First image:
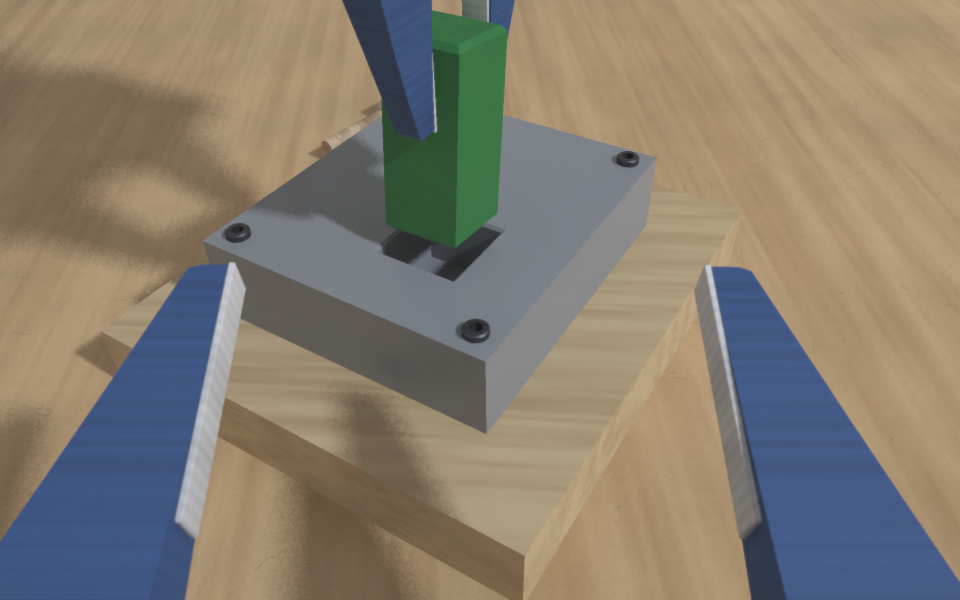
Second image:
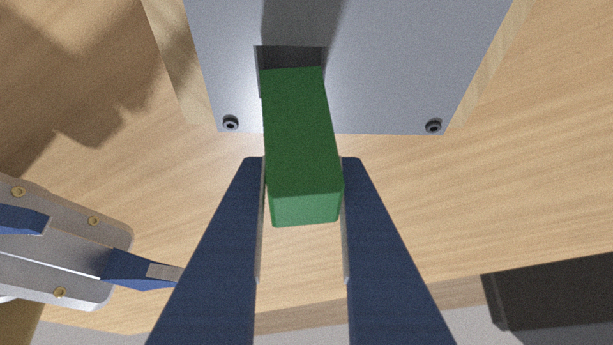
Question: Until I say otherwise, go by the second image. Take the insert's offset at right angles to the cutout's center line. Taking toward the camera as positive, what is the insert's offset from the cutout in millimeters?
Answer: -1.0 mm
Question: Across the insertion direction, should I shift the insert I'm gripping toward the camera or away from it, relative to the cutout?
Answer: I should shift it toward the camera.
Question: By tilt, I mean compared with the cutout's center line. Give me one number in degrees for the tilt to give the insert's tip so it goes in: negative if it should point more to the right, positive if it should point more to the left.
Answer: -6°
